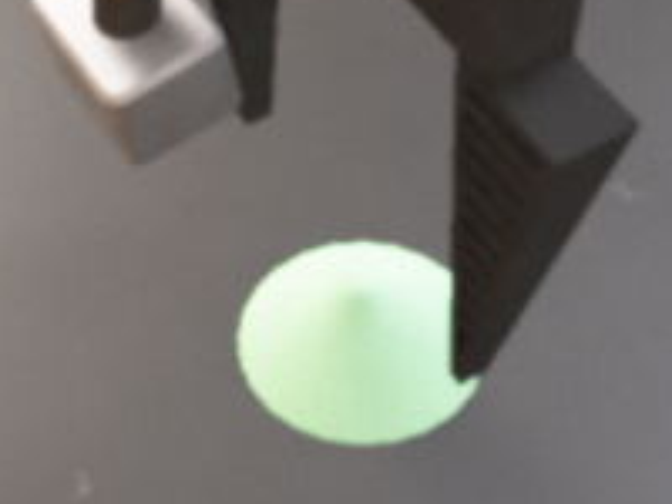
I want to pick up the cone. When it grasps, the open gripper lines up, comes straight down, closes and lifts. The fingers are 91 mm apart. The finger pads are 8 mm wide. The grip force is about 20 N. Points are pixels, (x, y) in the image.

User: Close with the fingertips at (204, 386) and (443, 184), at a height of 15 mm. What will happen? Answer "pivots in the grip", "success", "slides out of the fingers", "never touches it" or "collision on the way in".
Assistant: slides out of the fingers
